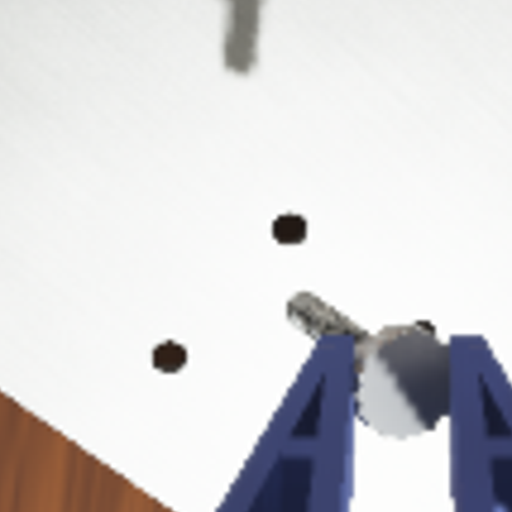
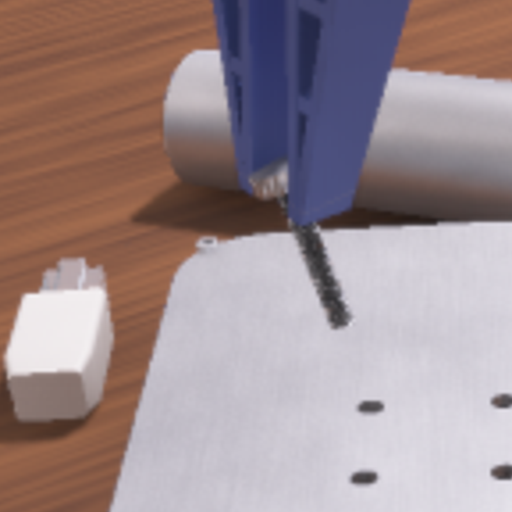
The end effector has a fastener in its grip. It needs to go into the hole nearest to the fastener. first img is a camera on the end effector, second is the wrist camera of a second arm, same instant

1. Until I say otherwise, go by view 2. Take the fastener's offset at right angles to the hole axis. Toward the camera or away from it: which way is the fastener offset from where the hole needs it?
Toward
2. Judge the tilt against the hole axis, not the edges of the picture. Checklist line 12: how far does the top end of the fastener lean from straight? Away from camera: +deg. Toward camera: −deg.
9°
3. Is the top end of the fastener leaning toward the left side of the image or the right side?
Left side
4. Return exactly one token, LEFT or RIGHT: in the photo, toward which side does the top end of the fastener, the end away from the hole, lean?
LEFT
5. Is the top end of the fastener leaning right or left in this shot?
Left.
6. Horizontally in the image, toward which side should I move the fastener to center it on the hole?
The right.
